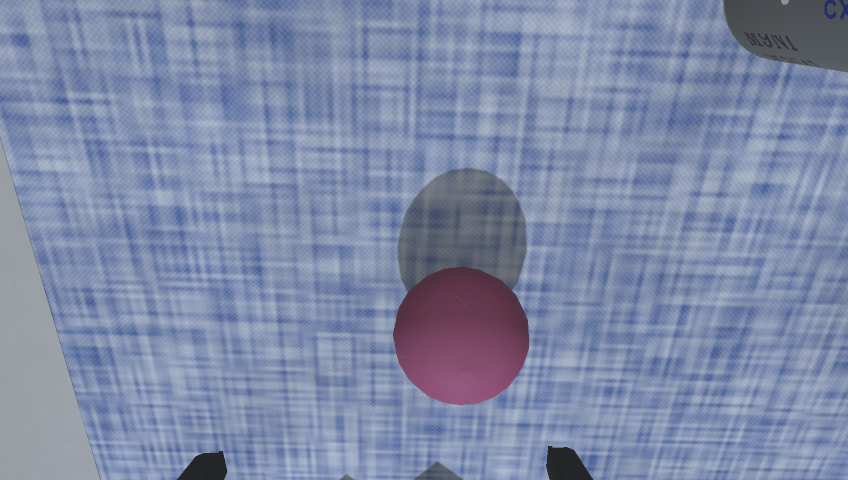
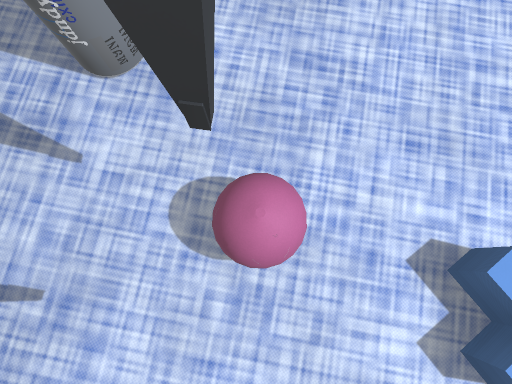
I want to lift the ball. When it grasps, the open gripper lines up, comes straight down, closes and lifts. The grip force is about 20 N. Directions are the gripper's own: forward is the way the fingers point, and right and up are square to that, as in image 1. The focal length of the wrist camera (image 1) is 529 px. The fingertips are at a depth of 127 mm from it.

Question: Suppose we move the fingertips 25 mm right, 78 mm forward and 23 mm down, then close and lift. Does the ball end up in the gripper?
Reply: Yes

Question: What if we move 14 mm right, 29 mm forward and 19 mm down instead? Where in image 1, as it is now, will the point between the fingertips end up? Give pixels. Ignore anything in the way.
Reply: (439, 429)

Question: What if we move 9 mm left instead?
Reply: (350, 459)

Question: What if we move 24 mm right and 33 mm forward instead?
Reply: (472, 370)

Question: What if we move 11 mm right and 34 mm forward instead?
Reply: (429, 367)

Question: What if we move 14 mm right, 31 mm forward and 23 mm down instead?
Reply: (439, 435)

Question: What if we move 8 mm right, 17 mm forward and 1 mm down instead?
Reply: (419, 410)
